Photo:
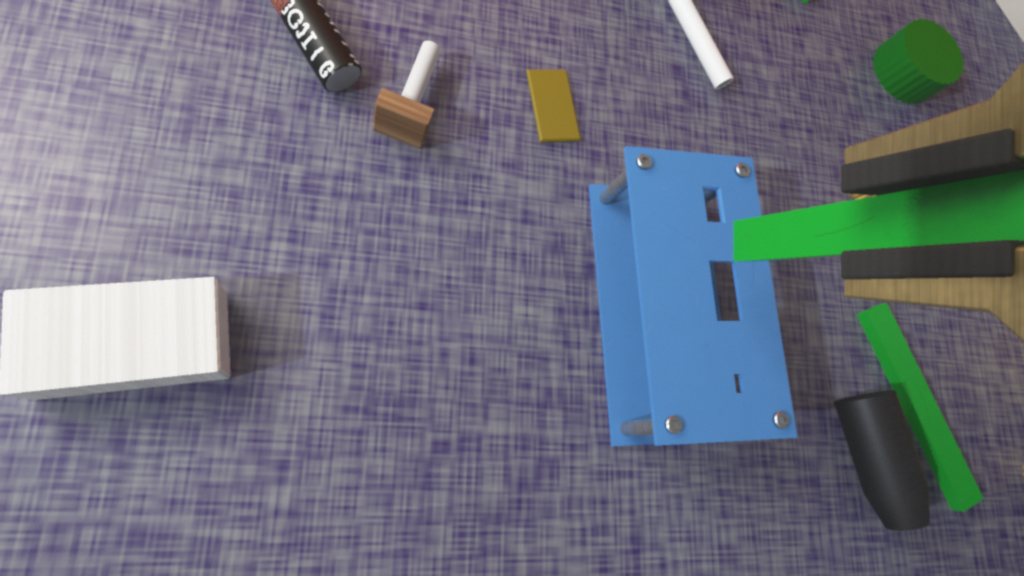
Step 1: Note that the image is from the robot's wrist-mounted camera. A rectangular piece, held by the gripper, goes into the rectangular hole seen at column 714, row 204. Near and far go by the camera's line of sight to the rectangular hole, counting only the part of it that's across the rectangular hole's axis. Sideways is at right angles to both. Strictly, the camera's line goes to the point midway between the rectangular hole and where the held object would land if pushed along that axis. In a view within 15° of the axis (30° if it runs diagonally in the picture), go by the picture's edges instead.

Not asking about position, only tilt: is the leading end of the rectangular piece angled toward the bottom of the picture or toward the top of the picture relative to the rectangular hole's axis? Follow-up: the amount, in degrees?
12° up

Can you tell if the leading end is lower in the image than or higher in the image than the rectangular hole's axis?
lower

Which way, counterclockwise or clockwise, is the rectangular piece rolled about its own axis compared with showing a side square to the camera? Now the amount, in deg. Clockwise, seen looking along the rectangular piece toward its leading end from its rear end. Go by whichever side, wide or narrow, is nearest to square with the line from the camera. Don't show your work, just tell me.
7° clockwise

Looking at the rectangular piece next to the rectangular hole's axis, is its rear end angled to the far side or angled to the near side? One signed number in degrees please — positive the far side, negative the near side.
-8

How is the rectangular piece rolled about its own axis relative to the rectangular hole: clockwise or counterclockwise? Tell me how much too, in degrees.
1° counterclockwise

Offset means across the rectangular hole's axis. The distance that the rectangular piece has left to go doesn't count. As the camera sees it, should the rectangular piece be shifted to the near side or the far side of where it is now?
the far side

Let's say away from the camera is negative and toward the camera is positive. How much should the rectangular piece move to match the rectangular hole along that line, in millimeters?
-19.4 mm

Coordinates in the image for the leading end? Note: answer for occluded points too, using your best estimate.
[740, 241]

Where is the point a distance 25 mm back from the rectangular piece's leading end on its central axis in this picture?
[805, 233]

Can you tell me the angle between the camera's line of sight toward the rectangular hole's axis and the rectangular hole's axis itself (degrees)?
41

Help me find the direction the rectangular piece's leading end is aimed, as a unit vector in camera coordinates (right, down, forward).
[-0.26, 0.00, 0.97]

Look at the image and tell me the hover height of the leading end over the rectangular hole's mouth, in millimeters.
23.7

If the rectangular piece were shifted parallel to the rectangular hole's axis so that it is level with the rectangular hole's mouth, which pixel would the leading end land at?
[694, 265]

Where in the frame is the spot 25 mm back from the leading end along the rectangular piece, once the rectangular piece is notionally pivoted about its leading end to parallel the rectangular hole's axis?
[804, 208]
